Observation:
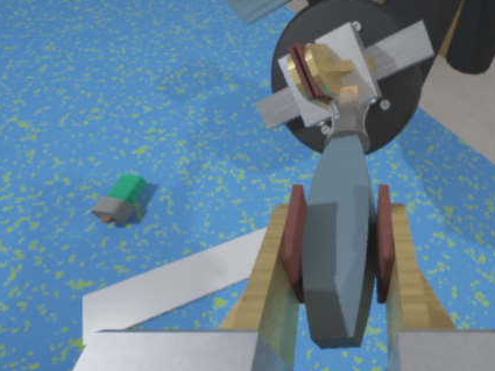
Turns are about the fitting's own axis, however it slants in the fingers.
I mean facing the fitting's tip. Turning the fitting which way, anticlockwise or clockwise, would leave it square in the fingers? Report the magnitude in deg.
12° anticlockwise
